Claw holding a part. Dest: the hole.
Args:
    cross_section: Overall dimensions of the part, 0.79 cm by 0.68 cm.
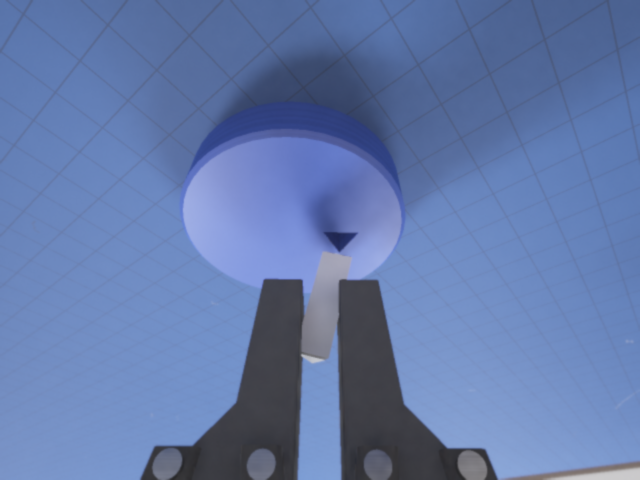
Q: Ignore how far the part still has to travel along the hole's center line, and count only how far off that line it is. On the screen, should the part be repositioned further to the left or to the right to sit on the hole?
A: It should be repositioned further to the right.
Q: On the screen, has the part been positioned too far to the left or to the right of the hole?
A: It has been positioned too far to the left.
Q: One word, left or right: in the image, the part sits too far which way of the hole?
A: left
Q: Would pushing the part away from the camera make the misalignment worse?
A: Yes
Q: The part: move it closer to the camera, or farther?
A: Closer
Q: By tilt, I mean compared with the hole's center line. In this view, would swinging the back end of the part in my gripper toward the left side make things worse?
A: Yes
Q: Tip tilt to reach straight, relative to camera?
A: 10° away from the camera.
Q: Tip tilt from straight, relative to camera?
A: 10° toward the camera.
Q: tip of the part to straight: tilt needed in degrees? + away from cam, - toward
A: +10°
